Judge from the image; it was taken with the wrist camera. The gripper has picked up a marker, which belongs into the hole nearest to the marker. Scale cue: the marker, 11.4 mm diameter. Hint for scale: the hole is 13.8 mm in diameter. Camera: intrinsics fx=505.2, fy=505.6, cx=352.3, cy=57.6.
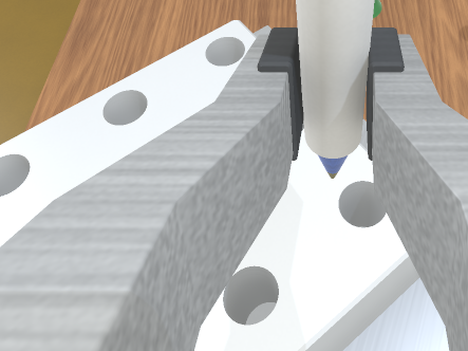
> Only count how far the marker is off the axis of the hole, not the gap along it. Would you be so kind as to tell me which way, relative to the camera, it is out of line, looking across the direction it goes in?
Toward the camera

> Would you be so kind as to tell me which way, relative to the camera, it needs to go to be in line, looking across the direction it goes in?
Away from the camera

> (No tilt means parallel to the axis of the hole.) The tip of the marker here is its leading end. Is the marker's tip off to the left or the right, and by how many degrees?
The left, 2°

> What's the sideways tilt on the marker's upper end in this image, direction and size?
Right, 2°

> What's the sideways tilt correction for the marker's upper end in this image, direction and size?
Left, 2°

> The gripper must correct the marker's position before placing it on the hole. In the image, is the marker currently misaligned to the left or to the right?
To the left

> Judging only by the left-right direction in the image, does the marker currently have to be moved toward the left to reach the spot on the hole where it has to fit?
No

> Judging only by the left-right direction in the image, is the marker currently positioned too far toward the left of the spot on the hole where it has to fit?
Yes
